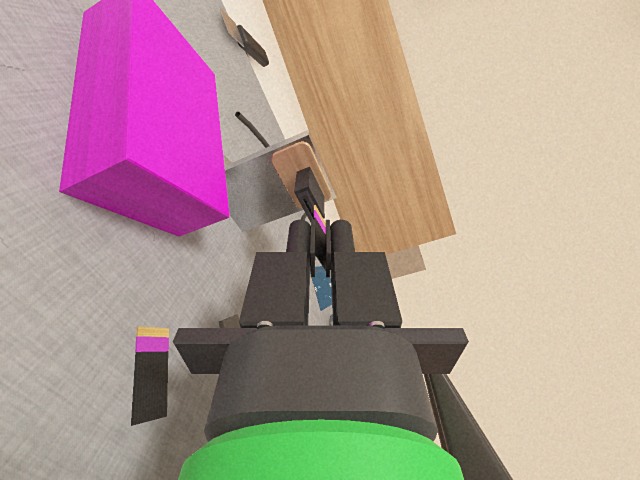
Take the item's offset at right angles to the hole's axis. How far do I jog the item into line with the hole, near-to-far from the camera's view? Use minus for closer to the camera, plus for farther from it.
+2.1 mm
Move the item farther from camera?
Yes
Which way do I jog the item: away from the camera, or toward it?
away
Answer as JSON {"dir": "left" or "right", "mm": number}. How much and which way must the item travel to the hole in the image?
{"dir": "left", "mm": 6.2}
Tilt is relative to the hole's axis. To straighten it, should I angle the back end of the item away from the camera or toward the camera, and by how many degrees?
Toward the camera, 7.5 degrees
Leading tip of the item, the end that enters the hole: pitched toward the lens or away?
Toward the lens
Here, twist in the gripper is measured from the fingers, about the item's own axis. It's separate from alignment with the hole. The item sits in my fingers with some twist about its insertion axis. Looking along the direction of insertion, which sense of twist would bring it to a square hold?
Clockwise
